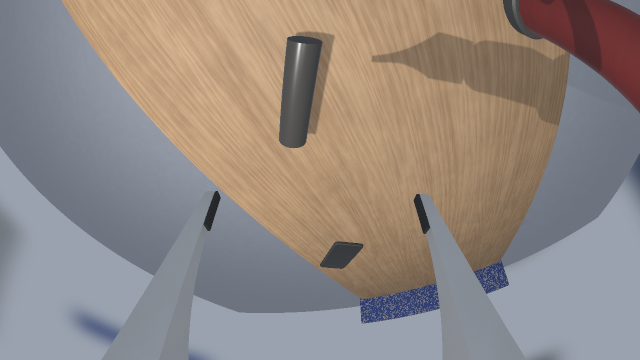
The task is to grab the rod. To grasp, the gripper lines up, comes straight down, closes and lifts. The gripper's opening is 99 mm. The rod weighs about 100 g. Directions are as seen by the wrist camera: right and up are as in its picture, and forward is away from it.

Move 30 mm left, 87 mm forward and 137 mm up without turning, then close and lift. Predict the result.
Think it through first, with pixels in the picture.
Open fingertips: (238, 49) and (338, 46)
Their height above the table: 19 mm
Way in: clear.
The fingers overlap it by 16 mm from their tips.
Width at the pads: 33 mm
Once gripped, the pads press on it about 5° from head-on.
Weight: about 100 g
Center of mass: (297, 94), 56 mm horizontally from the middle of where it's gripped
The pads can hold that.
Answer: It's held firmly, and lifts cleanly.

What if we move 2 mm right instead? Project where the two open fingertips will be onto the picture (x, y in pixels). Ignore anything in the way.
(224, 194) and (419, 196)

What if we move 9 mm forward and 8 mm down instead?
(226, 207) and (408, 209)

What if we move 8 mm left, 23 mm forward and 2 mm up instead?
(223, 187) and (387, 190)

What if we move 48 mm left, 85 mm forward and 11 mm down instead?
(211, 200) and (320, 203)
